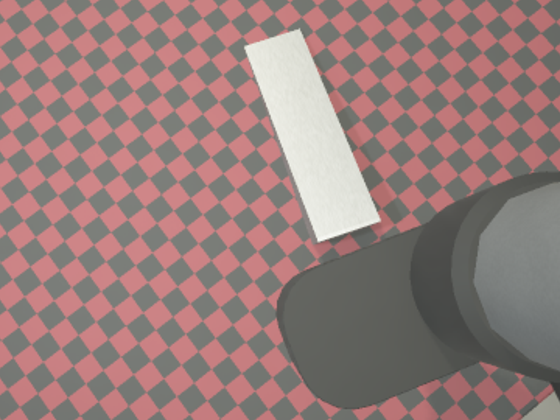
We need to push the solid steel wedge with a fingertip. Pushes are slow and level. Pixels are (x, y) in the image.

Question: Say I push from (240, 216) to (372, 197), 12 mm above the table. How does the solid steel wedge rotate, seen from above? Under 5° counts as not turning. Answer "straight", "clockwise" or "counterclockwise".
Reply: counterclockwise
